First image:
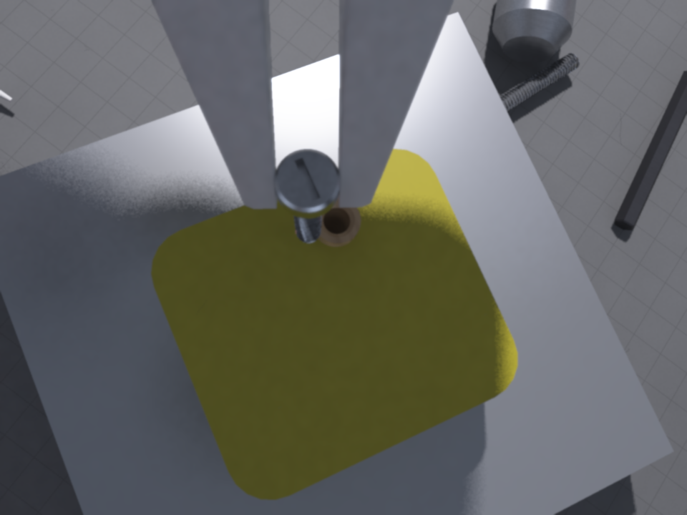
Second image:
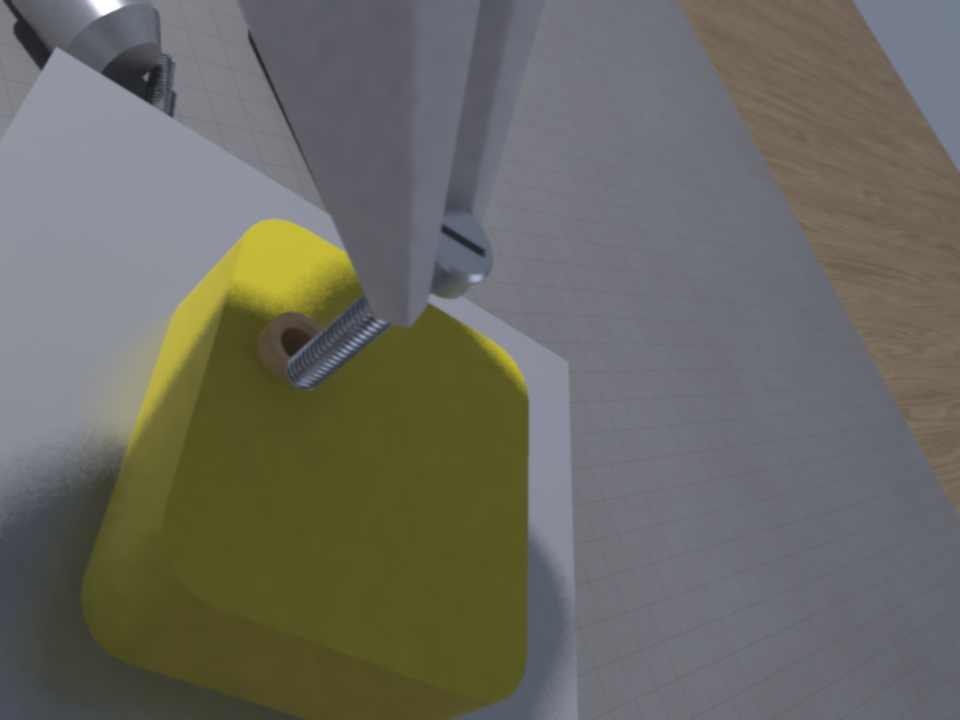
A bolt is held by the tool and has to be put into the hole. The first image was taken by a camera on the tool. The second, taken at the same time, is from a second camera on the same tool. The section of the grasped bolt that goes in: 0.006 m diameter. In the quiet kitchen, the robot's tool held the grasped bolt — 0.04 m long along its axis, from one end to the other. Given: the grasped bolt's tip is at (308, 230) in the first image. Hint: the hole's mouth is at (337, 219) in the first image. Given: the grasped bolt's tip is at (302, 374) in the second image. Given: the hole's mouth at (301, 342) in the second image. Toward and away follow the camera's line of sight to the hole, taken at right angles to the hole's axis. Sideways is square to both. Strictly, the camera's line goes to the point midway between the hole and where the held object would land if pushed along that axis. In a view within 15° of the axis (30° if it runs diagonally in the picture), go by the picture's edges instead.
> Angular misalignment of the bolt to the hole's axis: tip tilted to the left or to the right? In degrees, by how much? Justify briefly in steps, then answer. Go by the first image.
Tip at (308, 230)
30 mm back along its center line: (307, 194)
If it were straight, that would be at (319, 195)
The difference has a component of 11.9 px to the left
At about 5.39 px/mm, that's 11.9 / 5.39 = 2.2 mm
Its rear end leans asin(2.2 / 30) = 4° that way, so its tip points to the right
So: right, 4°
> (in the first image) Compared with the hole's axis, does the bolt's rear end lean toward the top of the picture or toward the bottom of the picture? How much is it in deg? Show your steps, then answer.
Tip at (308, 230)
30 mm back along its center line: (307, 194)
If it were straight, that would be at (319, 195)
The difference has a component of 0.7 px toward the top of the picture
At about 5.22 px/mm, that's 0.7 / 5.22 = 0.1 mm
Its rear end leans asin(0.1 / 30) = 0° that way
So: 0°
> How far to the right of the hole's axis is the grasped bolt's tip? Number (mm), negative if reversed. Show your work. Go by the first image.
Tip at (308, 230), hole at (337, 219)
Gap along the axis ≈ 2.0 mm
Pushed straight in, it lands at (307, 232)
Its miss has a component of 29.4 px to the left
Scale that way ≈ 4.29 px/mm
Offset = 29.4 / 4.29 = 6.9 mm
So: -6.9
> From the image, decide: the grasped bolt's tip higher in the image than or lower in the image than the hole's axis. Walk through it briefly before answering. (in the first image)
Tip at (308, 230), hole at (337, 219)
Gap along the axis ≈ 2.0 mm
Pushed straight in, it lands at (307, 232)
Its miss has a component of 13.7 px toward the bottom of the picture
Scale that way ≈ 4.2 px/mm
Offset = 13.7 / 4.2 = 3.3 mm
So: lower
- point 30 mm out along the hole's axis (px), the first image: (354, 183)
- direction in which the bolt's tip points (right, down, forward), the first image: [-0.04, 0.19, 0.98]
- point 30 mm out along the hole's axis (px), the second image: (417, 239)
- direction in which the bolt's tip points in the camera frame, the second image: [-0.62, 0.44, 0.65]
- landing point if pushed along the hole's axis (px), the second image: (295, 380)
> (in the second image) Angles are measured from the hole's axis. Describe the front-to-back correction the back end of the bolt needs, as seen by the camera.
Leaning away from the camera
